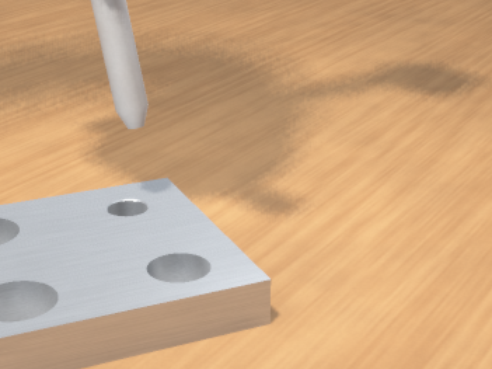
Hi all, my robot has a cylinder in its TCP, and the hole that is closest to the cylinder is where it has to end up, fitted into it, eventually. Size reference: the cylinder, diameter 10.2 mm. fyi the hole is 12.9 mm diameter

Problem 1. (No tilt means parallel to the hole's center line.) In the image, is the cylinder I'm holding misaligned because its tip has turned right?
Yes
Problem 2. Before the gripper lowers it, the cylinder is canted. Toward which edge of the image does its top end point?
Left
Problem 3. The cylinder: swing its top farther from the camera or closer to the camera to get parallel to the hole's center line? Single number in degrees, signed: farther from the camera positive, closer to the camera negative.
-9.9
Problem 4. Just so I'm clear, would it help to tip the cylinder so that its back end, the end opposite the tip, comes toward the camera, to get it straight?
Yes
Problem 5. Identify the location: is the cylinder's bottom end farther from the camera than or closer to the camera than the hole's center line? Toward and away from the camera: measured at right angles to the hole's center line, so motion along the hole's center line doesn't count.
Farther
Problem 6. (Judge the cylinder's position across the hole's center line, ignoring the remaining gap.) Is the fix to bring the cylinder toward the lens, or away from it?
Toward the lens, 2.6 mm.
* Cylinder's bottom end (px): x=136, y=127
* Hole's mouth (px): x=127, y=207
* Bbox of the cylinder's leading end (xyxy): [128, 125, 144, 129]
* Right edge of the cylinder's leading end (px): x=144, y=125
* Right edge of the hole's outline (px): x=147, y=206
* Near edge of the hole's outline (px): x=127, y=215
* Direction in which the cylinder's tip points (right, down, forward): [0.18, 0.94, 0.30]
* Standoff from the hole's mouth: 25.7 mm
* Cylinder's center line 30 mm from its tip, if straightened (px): x=131, y=30
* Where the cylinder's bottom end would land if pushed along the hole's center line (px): x=140, y=203
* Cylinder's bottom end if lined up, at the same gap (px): x=123, y=130
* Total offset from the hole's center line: 4.8 mm
